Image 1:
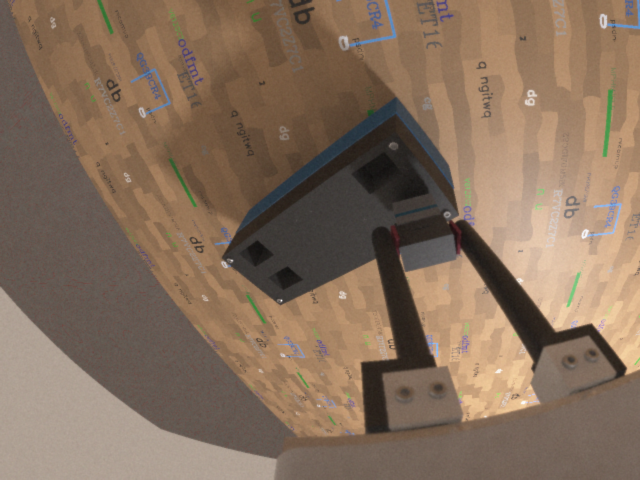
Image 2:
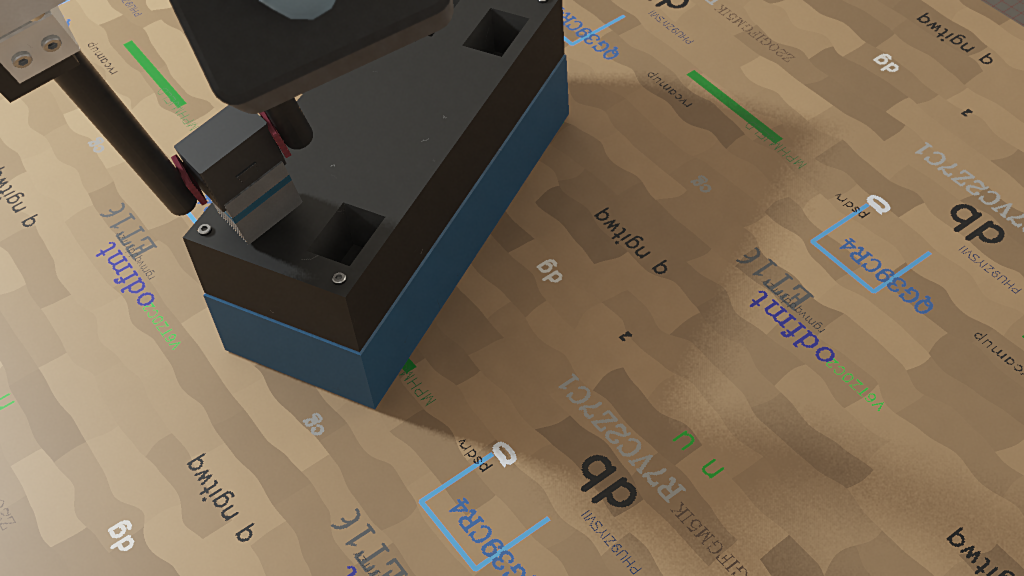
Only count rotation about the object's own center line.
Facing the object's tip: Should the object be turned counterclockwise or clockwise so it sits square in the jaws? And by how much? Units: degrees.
counterclockwise, 12.7°
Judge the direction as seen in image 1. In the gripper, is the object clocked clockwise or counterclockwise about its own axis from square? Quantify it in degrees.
counterclockwise, 12.7°
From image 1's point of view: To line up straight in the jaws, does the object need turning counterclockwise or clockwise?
clockwise
